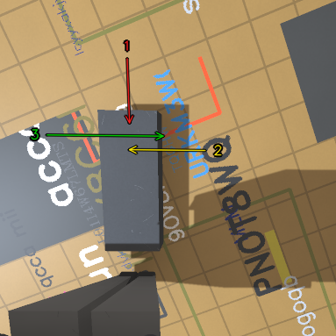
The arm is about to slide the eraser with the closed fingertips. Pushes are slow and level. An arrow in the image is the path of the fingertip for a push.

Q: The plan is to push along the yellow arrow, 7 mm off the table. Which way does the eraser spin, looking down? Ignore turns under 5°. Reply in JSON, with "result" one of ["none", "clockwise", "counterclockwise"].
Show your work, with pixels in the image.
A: The push goes from (205, 150) to (129, 149).
In the image, it goes mostly left.
The center of mass is at (133, 181).
The push's line passes above the center of mass.
Pushing left, above the center of mass, turns it counterclockwise.
Answer: {"result": "counterclockwise"}
